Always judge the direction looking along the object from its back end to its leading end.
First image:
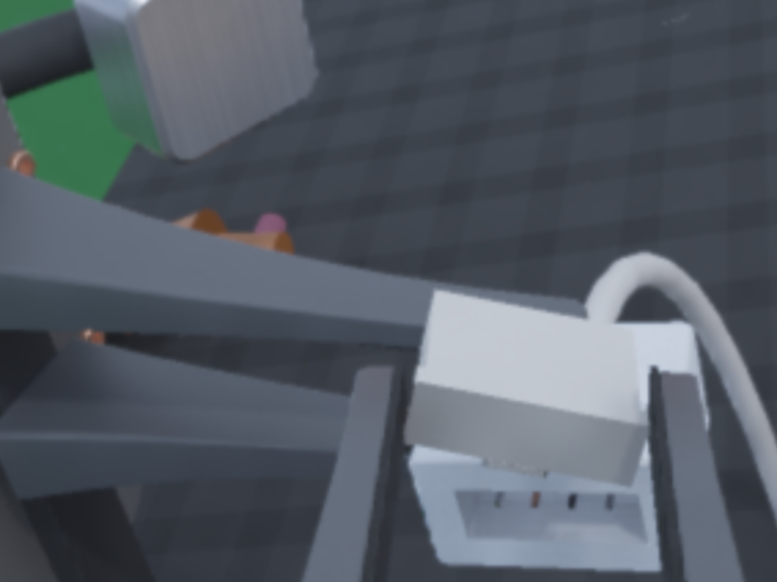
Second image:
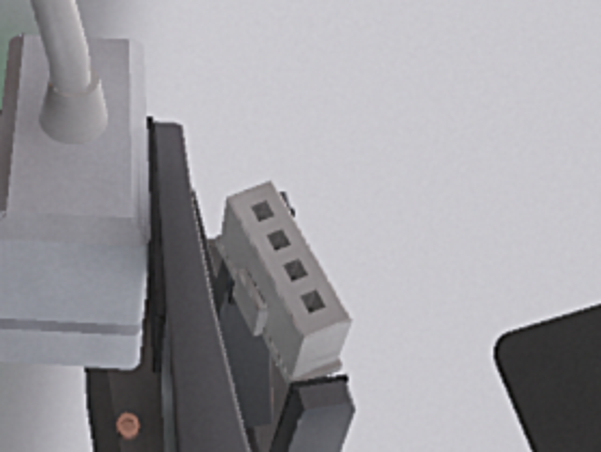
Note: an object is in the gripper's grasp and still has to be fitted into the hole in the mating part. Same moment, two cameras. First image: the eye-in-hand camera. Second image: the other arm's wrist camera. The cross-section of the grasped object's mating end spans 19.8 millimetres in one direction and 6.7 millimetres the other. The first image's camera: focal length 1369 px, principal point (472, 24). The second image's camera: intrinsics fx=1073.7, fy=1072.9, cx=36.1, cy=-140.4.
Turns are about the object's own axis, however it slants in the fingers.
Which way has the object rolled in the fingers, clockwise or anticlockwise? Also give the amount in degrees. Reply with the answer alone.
Clockwise, 13°
